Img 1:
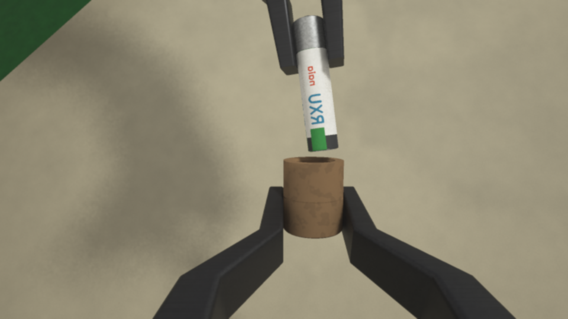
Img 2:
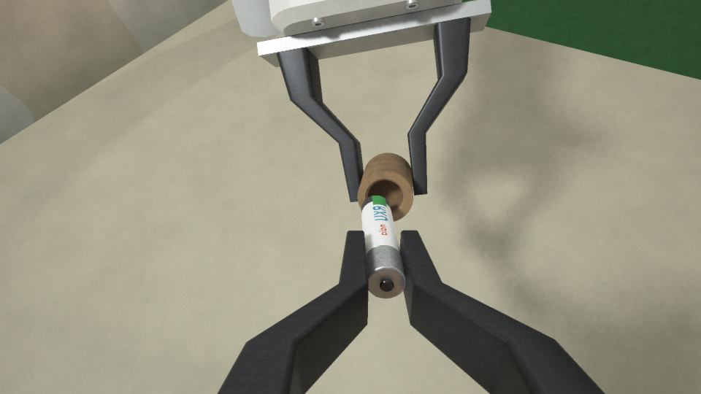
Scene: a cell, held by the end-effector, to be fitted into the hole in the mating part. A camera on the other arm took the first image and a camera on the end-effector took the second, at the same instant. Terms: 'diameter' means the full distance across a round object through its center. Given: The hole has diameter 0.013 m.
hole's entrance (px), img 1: (313, 159)
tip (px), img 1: (323, 150)
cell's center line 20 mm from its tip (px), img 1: (316, 92)
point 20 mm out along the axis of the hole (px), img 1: (314, 100)
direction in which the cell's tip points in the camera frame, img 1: [0.13, 0.99, 0.05]
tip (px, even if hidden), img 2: (375, 208)
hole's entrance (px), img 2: (385, 197)
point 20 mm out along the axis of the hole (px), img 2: (382, 221)
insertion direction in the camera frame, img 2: [0.13, -0.38, 0.92]
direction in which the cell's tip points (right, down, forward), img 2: [-0.01, -0.42, 0.91]
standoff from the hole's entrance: 3.1 mm
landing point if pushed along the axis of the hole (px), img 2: (376, 204)
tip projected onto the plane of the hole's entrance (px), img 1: (323, 159)
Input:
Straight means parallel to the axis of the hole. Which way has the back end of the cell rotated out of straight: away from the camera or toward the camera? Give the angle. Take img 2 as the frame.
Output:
Away from the camera, 2°
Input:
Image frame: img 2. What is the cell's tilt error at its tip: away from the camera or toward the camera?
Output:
The tip is off by 2° toward the camera.
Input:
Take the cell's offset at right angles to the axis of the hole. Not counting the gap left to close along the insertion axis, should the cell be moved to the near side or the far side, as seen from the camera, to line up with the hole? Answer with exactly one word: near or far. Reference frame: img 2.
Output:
near
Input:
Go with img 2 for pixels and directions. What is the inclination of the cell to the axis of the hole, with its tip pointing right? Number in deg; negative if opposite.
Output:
-8
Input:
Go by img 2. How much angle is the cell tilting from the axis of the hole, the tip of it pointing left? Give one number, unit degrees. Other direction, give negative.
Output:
8
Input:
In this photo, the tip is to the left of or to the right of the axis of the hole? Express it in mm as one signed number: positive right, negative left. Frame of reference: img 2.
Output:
-2.8
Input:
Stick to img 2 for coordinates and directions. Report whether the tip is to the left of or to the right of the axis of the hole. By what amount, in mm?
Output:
2.8 mm left
